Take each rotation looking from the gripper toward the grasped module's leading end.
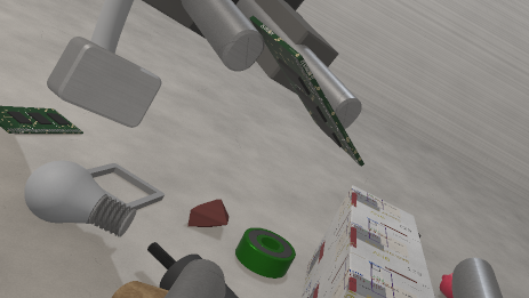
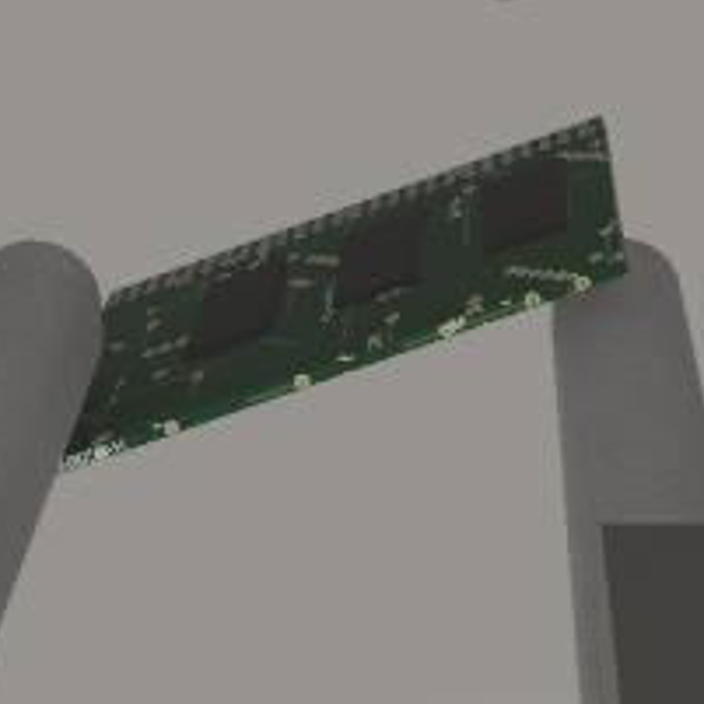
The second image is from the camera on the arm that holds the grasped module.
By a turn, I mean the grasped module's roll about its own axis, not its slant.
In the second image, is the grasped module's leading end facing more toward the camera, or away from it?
away
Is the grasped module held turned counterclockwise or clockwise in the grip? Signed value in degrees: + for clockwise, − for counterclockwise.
-21
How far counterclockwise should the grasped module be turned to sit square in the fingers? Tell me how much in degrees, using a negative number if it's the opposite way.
-21
